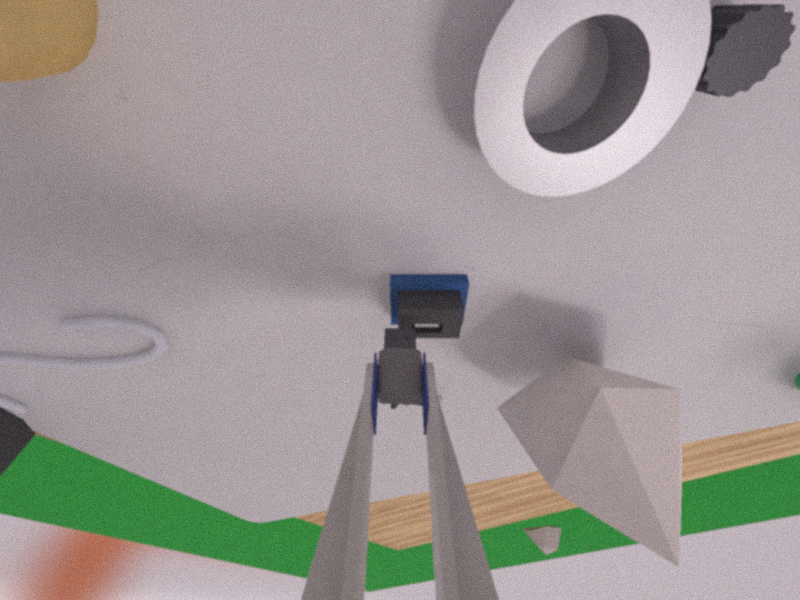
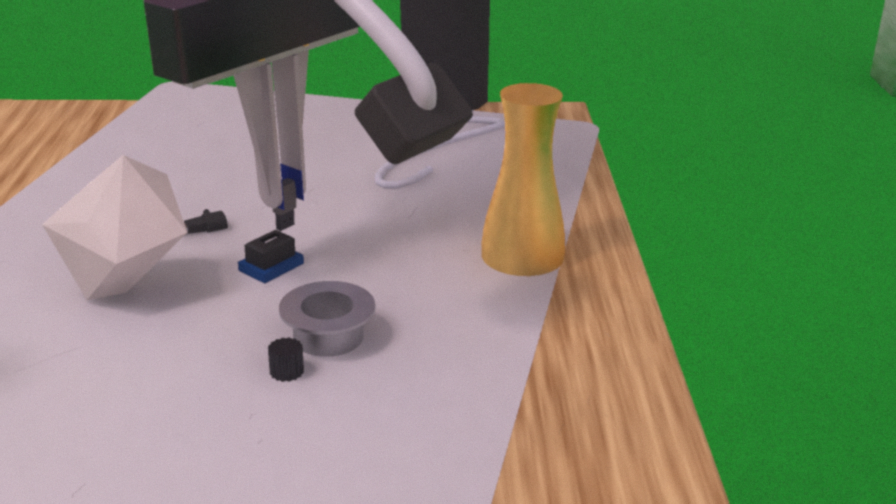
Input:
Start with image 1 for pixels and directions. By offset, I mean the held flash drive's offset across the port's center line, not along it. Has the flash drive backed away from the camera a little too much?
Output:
No

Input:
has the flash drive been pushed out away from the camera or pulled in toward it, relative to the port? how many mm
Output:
pulled in toward the camera, 2.9 mm

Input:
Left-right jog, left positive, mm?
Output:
-10.7 mm

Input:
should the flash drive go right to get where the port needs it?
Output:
yes
